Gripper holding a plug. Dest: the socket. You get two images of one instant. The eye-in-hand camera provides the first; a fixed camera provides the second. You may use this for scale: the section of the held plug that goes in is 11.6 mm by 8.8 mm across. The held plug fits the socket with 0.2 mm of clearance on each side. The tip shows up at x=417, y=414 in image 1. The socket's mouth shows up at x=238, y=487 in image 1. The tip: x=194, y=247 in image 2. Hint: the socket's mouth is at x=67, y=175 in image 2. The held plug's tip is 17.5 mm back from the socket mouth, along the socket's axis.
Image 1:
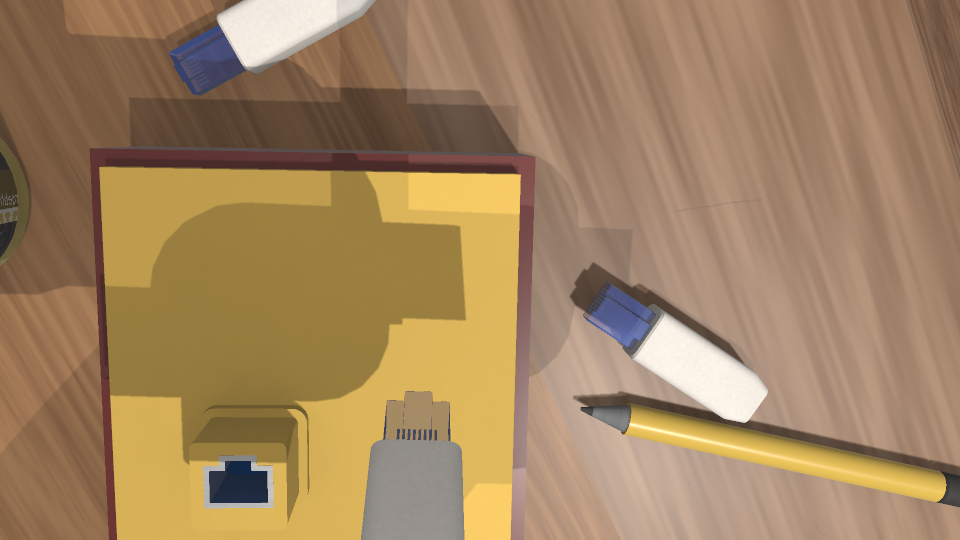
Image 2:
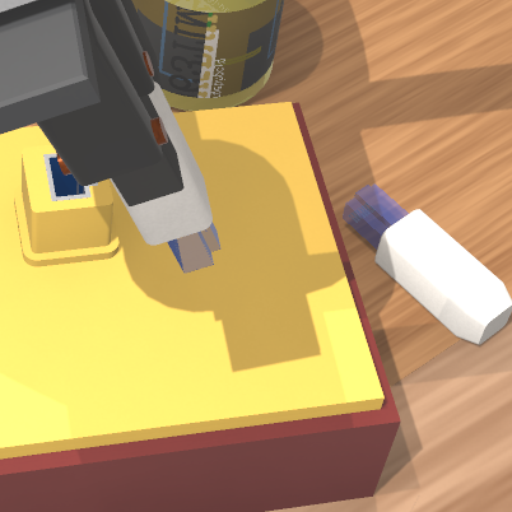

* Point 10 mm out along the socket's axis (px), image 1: x=227, y=507
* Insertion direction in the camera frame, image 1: [-0.05, -0.15, 0.99]
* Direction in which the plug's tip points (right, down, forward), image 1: [-0.03, -0.50, 0.87]
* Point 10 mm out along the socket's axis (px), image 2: x=67, y=148
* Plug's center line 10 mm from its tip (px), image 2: x=181, y=222
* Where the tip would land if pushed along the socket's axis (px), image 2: x=188, y=294
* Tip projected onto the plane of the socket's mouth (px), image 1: x=419, y=386

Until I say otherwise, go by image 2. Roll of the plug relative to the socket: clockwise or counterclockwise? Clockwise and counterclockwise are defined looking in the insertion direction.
Clockwise

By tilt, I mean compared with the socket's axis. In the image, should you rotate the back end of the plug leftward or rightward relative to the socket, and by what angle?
Rightward, 20.5°

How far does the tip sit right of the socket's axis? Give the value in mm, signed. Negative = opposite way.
29.8

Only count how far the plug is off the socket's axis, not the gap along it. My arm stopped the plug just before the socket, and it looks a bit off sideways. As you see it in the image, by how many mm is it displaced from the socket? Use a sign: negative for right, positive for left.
-29.8 mm

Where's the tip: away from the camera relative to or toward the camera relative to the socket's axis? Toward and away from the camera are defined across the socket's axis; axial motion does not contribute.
Toward

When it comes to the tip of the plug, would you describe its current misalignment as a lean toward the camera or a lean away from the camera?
Away

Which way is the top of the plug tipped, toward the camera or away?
toward
